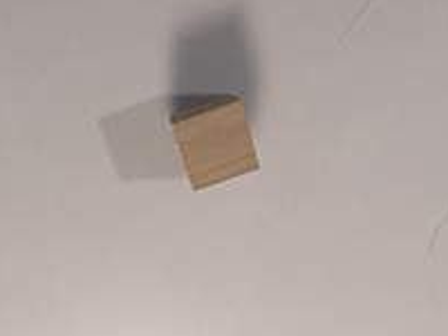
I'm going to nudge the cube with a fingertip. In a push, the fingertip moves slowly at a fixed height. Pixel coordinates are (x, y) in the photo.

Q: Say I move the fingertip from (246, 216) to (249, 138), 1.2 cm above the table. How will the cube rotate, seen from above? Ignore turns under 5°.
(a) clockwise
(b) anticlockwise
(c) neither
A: b
